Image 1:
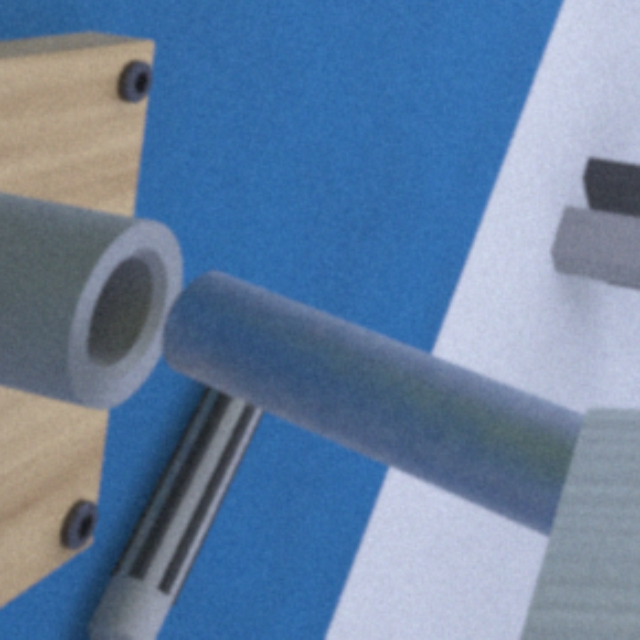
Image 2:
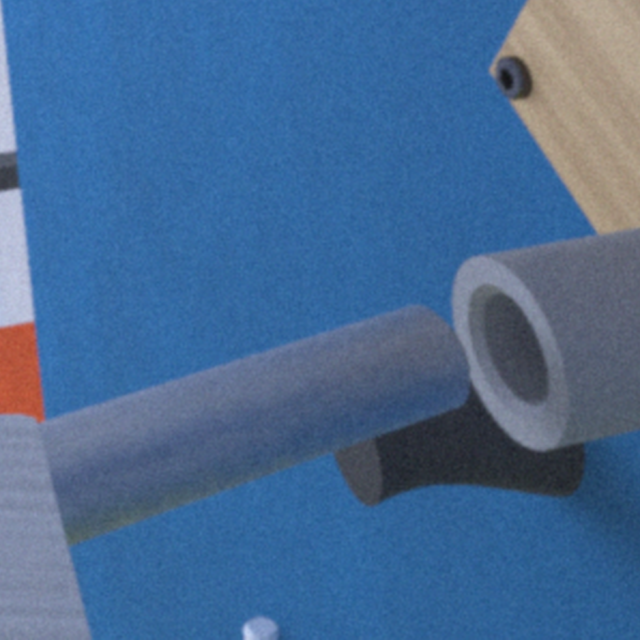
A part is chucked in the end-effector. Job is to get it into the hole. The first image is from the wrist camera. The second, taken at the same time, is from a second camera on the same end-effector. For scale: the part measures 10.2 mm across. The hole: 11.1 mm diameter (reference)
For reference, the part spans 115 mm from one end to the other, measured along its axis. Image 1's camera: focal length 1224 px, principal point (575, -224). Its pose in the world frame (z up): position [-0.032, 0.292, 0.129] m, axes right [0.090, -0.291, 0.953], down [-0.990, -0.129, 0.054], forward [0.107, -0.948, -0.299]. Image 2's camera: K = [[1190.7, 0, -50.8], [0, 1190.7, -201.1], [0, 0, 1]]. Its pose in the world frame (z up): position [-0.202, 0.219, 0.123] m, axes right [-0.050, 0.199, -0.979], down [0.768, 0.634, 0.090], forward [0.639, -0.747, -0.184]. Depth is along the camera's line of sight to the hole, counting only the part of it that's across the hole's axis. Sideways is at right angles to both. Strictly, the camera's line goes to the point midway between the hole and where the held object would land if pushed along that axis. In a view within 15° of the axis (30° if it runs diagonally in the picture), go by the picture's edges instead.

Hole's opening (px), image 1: (129, 313)
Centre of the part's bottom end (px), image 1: (190, 317)
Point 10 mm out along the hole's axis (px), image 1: (209, 330)
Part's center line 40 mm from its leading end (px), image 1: (516, 453)
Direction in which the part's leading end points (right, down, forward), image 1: [-0.89, -0.12, 0.44]
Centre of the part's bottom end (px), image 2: (440, 353)
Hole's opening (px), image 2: (506, 350)
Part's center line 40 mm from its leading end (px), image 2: (104, 466)
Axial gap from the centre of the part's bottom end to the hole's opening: 6.9 mm
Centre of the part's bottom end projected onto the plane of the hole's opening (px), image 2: (498, 341)
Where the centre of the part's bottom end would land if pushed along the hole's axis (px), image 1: (136, 305)
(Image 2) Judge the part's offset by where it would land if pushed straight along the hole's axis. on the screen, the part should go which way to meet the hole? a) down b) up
a
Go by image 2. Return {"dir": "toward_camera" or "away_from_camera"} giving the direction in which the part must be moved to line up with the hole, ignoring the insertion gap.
{"dir": "toward_camera"}
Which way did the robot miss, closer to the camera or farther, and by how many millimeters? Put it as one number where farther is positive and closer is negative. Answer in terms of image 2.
+0.9 mm
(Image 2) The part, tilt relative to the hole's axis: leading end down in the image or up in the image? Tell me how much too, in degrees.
Up, 6 degrees
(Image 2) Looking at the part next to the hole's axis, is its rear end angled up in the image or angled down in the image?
Down
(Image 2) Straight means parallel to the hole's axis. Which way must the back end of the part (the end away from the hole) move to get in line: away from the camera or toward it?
Away from the camera
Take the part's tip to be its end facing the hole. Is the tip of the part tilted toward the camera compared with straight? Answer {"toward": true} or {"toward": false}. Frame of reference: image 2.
{"toward": false}
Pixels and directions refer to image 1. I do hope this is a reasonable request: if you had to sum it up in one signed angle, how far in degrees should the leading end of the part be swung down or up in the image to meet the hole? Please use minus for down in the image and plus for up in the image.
-8°
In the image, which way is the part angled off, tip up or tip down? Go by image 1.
Tip up
